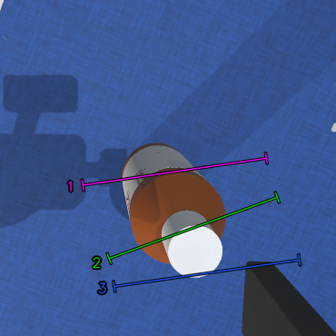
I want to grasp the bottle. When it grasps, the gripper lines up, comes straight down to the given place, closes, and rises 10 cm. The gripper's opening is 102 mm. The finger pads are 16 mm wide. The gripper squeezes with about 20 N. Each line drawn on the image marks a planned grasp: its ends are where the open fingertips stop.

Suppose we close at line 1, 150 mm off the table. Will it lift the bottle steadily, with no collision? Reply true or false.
false
